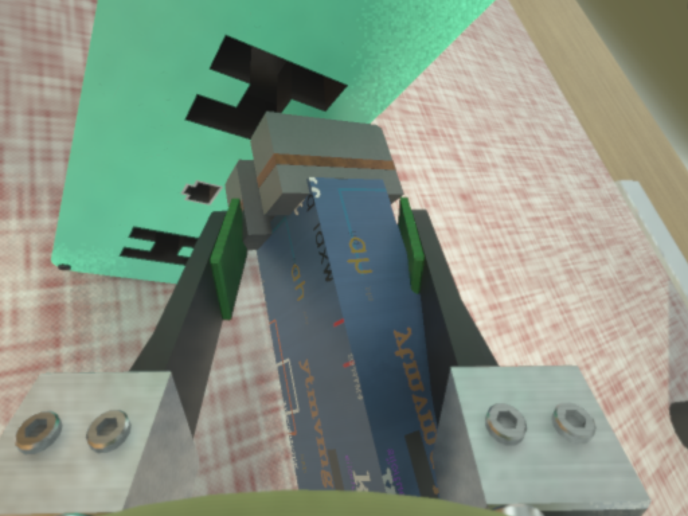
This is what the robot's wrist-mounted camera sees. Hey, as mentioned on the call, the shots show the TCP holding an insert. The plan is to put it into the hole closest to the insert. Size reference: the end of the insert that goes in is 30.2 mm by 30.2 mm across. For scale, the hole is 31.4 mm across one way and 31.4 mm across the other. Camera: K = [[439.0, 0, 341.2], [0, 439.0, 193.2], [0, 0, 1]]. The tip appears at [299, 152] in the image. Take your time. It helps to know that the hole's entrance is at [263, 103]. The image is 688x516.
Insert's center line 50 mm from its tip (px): [349, 357]
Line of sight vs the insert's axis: 60°
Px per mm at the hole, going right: 4.0
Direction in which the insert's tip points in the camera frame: [-0.24, -0.89, 0.40]
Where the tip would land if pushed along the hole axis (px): [299, 114]
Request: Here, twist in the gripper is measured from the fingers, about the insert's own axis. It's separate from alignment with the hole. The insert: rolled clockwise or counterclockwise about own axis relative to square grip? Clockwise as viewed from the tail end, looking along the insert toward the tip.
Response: Clockwise
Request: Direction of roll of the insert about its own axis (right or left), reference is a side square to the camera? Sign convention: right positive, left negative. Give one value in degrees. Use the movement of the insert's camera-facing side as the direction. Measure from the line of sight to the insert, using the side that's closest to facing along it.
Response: +31
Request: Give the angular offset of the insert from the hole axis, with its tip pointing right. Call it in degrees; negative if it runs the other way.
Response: -11
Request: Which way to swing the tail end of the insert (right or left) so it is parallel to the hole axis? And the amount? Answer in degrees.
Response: Left, 11°
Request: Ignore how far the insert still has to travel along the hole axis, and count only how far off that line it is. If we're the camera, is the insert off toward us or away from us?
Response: away from us
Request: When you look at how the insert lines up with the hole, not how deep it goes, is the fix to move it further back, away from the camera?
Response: No
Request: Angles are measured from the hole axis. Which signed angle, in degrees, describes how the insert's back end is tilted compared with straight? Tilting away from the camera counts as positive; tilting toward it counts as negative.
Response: +5°
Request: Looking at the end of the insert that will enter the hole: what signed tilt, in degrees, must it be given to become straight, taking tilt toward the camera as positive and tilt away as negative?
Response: -5°
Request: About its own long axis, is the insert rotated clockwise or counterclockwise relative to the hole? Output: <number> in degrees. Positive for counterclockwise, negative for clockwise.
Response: +4
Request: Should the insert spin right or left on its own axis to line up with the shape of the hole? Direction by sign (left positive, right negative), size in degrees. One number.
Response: -4
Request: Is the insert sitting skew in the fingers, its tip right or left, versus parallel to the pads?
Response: Left
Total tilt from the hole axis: 12°
